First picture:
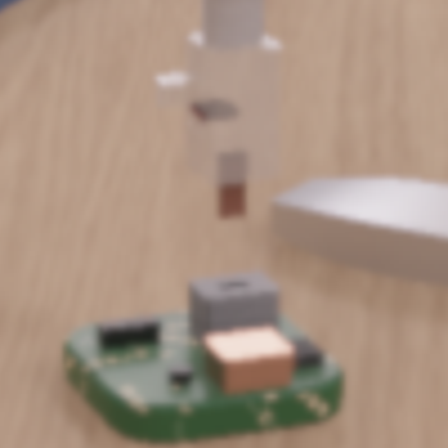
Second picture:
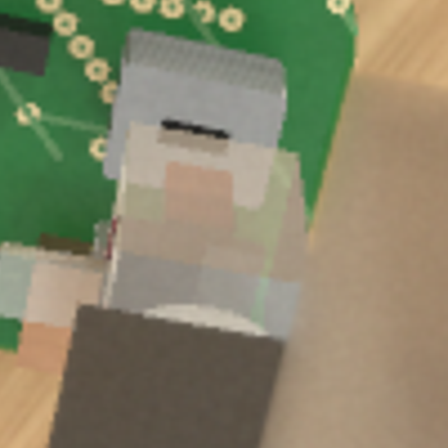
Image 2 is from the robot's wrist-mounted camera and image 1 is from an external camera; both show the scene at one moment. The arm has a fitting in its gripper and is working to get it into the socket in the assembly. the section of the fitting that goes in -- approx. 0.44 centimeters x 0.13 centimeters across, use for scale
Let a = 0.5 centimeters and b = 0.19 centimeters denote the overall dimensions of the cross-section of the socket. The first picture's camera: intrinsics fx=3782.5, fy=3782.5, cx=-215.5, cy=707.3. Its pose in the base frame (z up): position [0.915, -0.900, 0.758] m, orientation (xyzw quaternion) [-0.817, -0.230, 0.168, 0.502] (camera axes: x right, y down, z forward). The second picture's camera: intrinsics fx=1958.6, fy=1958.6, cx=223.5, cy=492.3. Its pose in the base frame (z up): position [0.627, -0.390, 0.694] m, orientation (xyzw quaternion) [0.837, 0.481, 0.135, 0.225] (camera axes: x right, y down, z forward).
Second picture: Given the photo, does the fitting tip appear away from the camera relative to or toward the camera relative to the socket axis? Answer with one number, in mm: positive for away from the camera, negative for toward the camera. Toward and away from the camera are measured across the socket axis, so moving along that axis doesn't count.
-1.2

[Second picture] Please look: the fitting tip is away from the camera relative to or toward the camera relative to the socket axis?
toward

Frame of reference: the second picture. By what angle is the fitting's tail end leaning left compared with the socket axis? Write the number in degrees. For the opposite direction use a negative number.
0

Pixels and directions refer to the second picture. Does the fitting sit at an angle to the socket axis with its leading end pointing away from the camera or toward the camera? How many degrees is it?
0°
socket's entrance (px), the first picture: (233, 285)
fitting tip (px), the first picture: (231, 216)
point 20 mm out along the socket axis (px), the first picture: (235, 157)
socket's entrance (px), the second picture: (194, 137)
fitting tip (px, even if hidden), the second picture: (198, 174)
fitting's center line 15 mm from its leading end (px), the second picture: (198, 266)
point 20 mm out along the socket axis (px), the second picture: (193, 249)
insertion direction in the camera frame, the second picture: [-0.01, -0.51, 0.86]
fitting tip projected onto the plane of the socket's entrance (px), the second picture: (198, 121)
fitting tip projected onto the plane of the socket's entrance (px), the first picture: (231, 282)
